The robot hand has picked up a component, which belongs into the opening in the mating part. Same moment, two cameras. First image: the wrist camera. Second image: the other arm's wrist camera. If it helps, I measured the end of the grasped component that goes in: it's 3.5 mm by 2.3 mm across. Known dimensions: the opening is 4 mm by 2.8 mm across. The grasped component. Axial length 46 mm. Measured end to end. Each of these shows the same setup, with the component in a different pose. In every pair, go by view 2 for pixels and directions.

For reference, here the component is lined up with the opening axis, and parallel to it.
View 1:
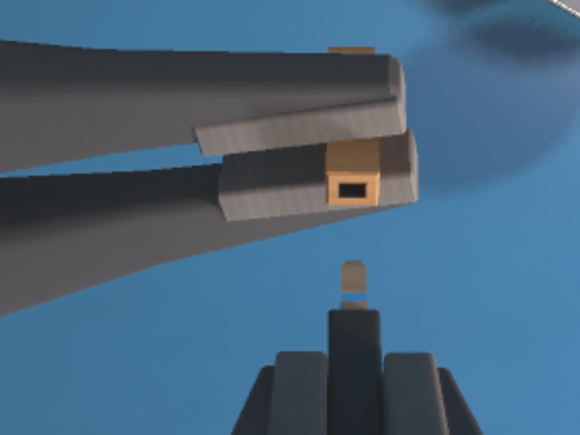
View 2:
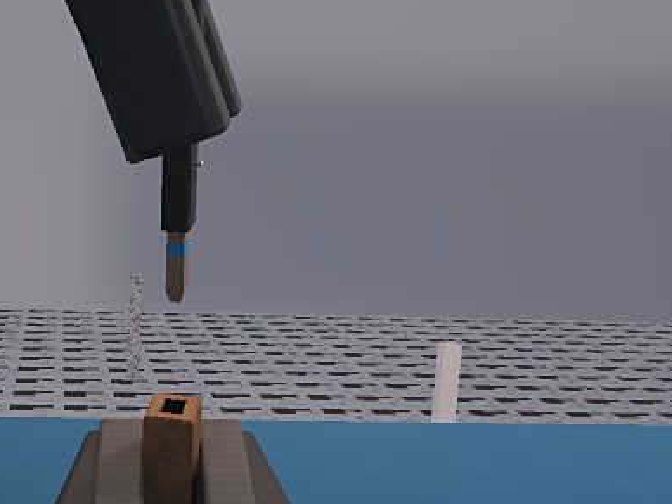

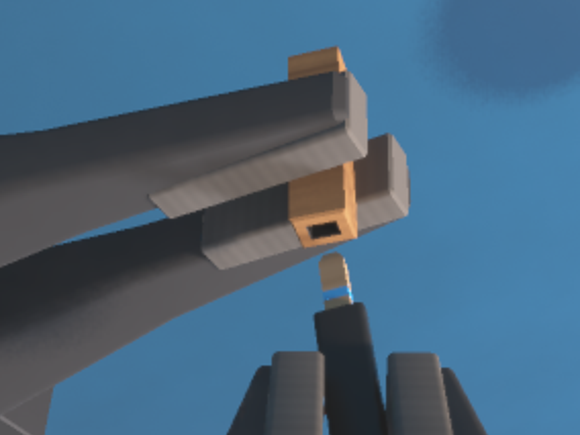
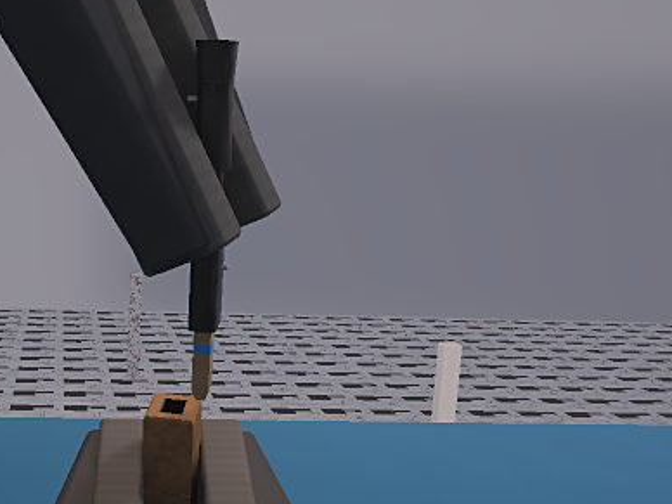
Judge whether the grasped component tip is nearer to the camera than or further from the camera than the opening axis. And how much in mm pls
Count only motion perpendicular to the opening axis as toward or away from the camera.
Nearer, 1 mm
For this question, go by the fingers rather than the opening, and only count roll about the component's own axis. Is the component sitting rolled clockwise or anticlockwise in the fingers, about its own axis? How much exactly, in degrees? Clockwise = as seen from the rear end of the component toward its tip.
Anticlockwise, 15.3 degrees
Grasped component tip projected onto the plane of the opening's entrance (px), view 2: (200, 409)
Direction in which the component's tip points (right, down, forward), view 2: [-0.03, 0.97, 0.24]

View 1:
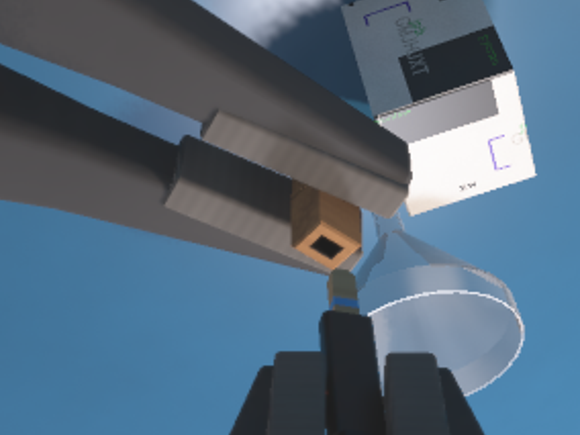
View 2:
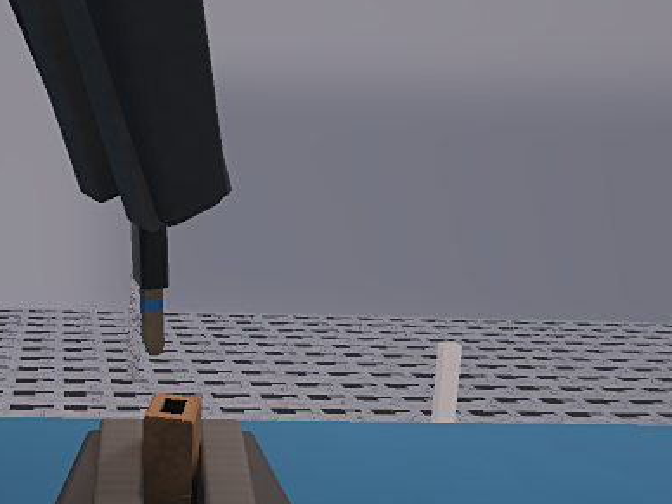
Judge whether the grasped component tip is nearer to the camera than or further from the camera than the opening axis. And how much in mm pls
0 mm
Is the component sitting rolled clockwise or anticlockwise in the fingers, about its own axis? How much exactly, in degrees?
Clockwise, 15.1 degrees
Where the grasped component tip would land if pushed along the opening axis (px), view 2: (152, 404)
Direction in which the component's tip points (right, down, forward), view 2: [0.04, 0.95, 0.32]

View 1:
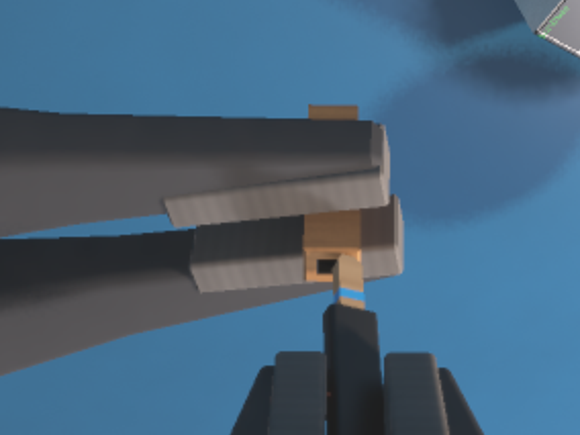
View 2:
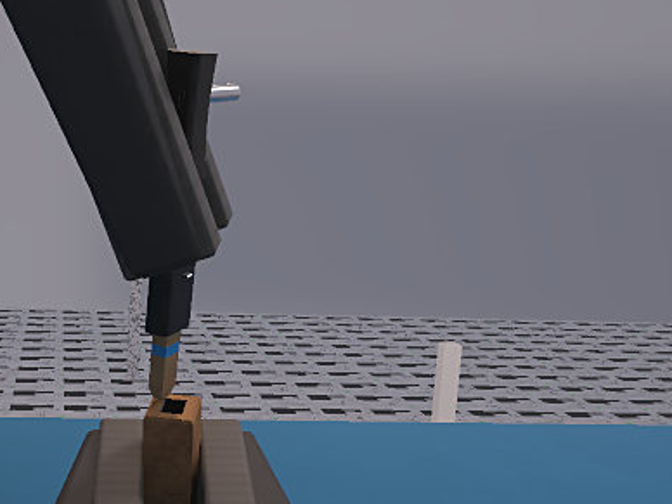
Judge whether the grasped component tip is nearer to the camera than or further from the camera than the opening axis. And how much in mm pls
Further, 2 mm
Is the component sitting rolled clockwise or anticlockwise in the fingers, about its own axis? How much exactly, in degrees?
Clockwise, 21.5 degrees
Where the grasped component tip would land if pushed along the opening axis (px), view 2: (160, 398)
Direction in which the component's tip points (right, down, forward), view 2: [-0.08, 0.95, 0.30]

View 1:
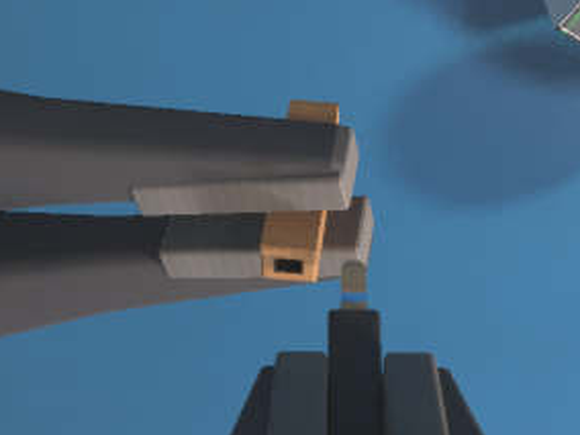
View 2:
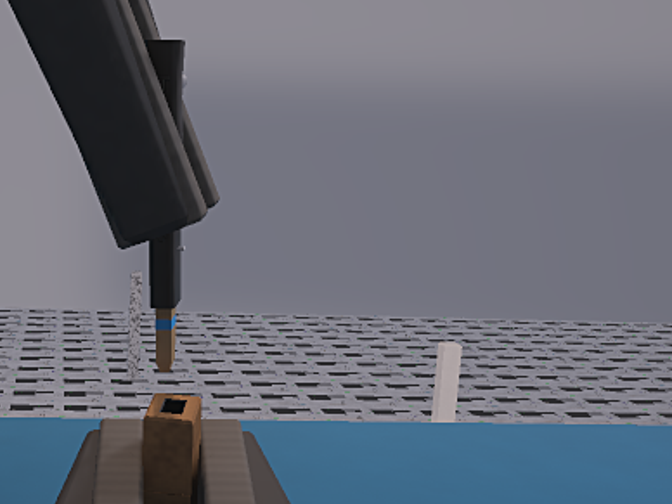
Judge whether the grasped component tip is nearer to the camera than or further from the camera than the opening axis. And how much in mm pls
Further, 10 mm
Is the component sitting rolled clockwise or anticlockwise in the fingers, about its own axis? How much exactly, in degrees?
0.0 degrees
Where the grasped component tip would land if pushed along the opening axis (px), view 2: (165, 376)
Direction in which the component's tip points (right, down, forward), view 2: [0.01, 0.97, 0.23]

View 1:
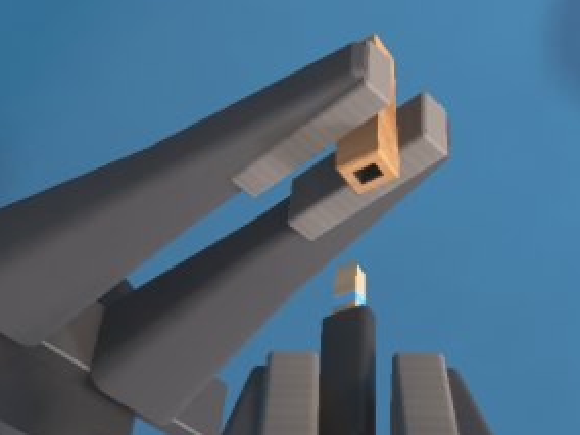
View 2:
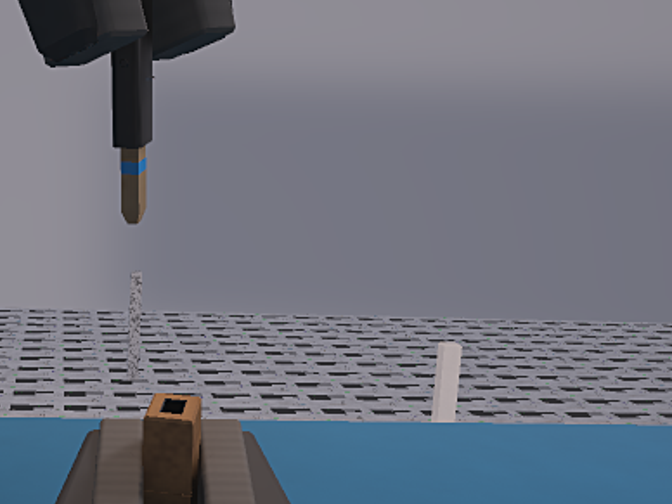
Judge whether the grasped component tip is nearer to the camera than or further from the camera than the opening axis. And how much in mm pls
Further, 1 mm
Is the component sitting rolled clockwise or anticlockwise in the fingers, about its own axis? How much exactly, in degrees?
Anticlockwise, 29.4 degrees
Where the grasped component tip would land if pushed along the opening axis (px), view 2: (132, 401)
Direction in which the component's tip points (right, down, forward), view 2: [0.01, 0.94, 0.33]
